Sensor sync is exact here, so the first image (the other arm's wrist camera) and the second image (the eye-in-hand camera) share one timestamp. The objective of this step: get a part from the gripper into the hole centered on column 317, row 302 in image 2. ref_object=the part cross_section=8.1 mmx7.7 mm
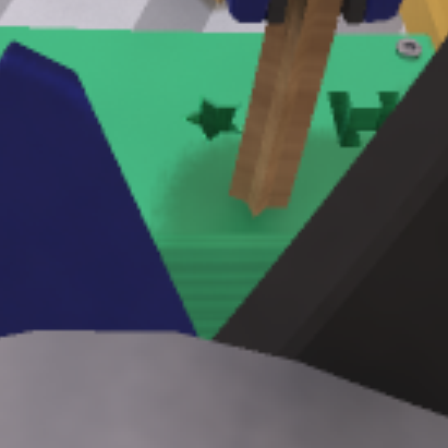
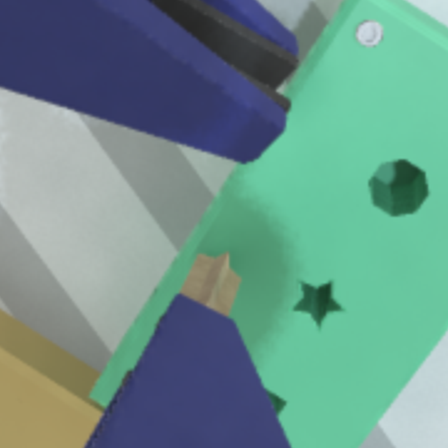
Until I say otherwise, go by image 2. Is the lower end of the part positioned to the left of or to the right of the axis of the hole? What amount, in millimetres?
left, 17.1 mm
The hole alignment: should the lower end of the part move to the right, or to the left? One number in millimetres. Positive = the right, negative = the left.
17.1
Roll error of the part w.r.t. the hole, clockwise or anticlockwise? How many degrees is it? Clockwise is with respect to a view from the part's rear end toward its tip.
anticlockwise, 2°
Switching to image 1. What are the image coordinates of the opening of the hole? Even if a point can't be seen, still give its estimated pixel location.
(215, 118)
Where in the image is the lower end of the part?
(259, 195)
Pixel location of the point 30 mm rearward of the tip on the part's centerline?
(299, 31)
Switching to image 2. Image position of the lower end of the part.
(216, 271)
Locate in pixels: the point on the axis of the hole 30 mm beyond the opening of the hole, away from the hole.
(305, 386)
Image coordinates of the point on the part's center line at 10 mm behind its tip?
(206, 294)
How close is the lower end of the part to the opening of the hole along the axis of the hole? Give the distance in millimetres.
2.4 mm
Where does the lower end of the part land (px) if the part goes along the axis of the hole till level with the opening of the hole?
(218, 266)
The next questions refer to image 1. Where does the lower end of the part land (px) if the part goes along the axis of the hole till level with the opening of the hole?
(256, 206)
